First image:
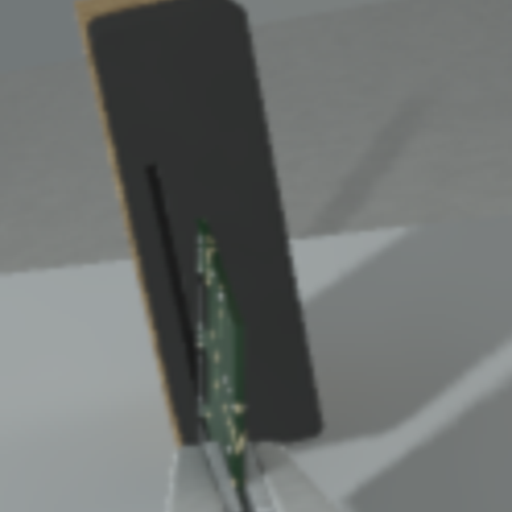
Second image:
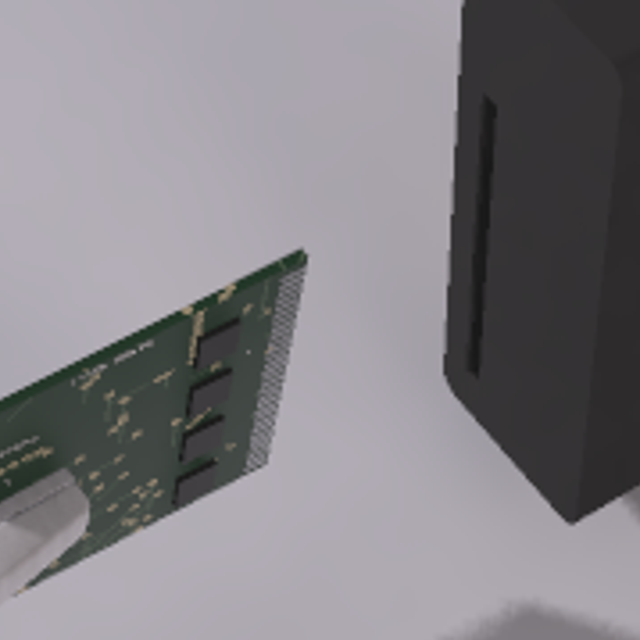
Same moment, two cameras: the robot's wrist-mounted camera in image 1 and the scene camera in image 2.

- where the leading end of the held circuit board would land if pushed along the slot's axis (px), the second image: (479, 252)
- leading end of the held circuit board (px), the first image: (203, 371)
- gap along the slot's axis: 32.3 mm
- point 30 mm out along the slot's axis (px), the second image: (299, 346)
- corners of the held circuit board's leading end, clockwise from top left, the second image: (302, 251), (308, 260), (268, 460), (262, 451)
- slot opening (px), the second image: (480, 246)

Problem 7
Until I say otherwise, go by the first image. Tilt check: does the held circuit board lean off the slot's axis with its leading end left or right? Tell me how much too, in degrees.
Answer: 2° right

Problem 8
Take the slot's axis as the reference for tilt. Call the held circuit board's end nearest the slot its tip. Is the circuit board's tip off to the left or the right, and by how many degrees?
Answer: The right, 2°
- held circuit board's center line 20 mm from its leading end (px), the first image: (216, 422)
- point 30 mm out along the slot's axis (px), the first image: (201, 357)
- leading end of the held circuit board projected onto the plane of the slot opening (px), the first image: (181, 306)

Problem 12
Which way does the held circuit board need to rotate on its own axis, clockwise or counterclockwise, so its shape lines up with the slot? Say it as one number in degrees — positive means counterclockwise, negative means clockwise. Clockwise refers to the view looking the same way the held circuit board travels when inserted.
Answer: +10

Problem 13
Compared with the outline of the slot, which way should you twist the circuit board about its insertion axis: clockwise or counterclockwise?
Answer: Twist it counterclockwise.
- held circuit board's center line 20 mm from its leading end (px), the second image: (156, 427)
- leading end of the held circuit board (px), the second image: (284, 361)
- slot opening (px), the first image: (180, 299)

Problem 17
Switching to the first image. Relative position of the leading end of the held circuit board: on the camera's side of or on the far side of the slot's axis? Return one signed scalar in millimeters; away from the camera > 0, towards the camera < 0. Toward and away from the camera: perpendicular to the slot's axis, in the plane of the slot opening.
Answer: +1.7

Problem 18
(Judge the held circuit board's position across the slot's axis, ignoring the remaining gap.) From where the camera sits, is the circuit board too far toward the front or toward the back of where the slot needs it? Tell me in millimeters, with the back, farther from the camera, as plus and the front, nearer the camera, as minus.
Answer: +1.7 mm
